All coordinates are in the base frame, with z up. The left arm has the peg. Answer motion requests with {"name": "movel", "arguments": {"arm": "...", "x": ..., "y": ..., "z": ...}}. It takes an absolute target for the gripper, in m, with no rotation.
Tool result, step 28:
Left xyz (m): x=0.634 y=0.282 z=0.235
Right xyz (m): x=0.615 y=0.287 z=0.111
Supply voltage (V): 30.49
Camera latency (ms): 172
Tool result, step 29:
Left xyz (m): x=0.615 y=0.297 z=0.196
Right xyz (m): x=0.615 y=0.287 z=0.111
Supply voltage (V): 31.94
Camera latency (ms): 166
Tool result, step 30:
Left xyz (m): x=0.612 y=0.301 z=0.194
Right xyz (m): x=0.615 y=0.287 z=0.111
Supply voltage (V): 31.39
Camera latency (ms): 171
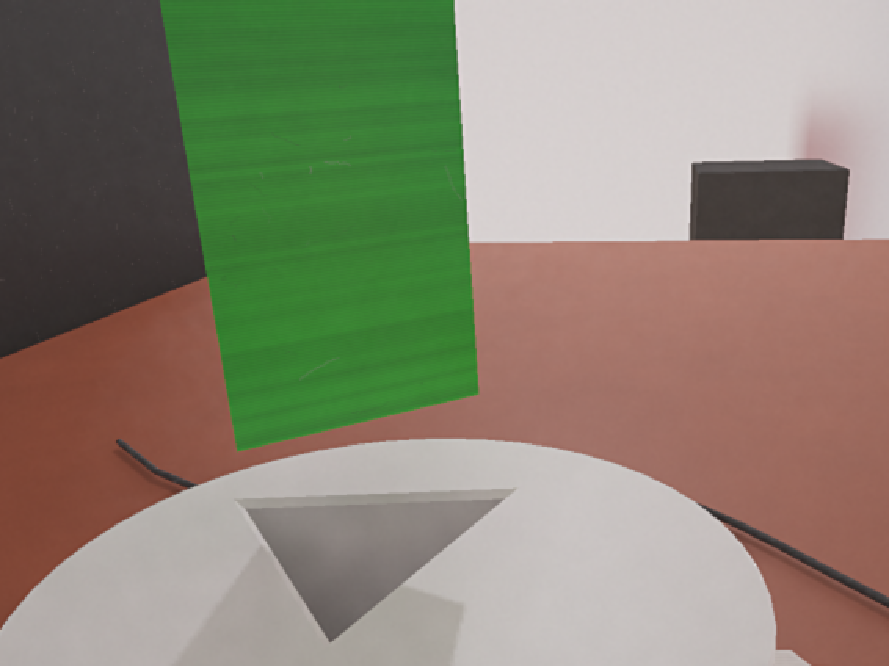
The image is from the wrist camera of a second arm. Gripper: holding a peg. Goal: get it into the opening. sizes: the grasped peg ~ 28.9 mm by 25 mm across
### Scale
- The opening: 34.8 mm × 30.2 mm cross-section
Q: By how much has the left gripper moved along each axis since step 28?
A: x=-0.022 y=0.019 z=-0.041

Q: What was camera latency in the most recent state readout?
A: 171 ms

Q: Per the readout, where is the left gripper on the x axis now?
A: 0.612

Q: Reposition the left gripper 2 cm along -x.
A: {"name": "movel", "arguments": {"arm": "left", "x": 0.592, "y": 0.301, "z": 0.194}}
